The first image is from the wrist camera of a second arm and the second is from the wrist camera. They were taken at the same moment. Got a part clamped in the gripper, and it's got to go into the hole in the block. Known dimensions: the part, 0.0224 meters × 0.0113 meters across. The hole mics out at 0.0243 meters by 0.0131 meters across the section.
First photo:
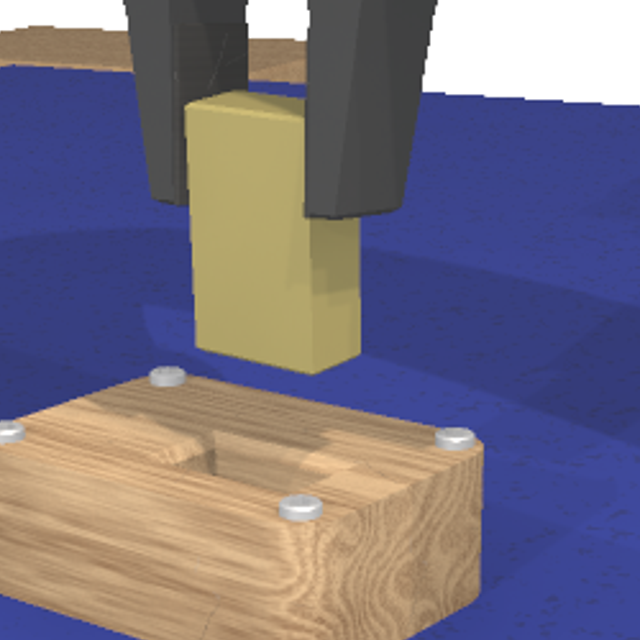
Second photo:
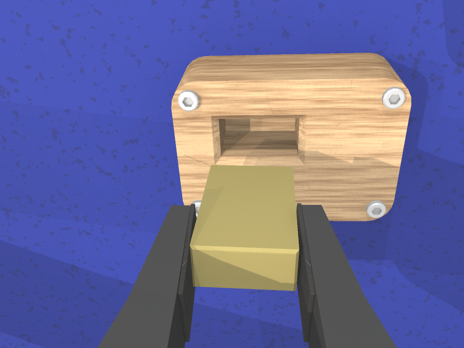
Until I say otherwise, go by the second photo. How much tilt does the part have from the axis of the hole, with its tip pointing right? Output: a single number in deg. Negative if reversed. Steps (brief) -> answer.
Tip at (251, 182)
30 mm back along its center line: (245, 249)
If it were straight, that would be at (247, 254)
The difference has a component of 2.0 px left
At about 4.47 px/mm, that's 2.0 / 4.47 = 0.4 mm
Its rear end leans asin(0.4 / 30) = 1° that way, so its tip points right
So: +1
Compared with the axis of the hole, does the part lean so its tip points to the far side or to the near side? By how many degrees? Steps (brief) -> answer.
If it were straight, the part would be seen about 33° from end-on
It's seen about 30° from end-on
Its rear end leans 33 - 30 = 3° to the near side, so its tip points to the far side
So: 3° to the far side
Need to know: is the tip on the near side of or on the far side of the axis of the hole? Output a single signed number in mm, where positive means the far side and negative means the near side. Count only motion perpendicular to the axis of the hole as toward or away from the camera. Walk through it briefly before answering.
The second photo: tip at (251, 182), hole at (258, 141)
The first photo: tip at (278, 354), hole at (249, 460)
Let g be the gap along the axis, d the offset away from the second photo's camera, and s the offset to the right in the second photo
s ≈ -1.5 mm
In the second photo it looks 11.7 mm out along the axis: 0.46 g + 0.89 d + 0.01 s = 11.7
In the first photo it looks 15.8 mm out along the axis: 0.95 g + 0.23 d + 0.21 s = 15.8
Solving: g = 15.7 mm, d = 5.0 mm
So: +5.0
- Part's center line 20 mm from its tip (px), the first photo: (273, 222)
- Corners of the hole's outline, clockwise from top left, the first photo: (160, 456), (215, 435), (340, 465), (286, 488)
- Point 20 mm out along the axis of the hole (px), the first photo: (247, 331)
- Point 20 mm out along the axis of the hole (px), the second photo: (257, 175)
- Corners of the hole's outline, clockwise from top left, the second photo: (218, 121), (299, 121), (298, 159), (220, 159)
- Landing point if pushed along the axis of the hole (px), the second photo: (253, 155)
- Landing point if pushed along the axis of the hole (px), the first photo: (279, 454)
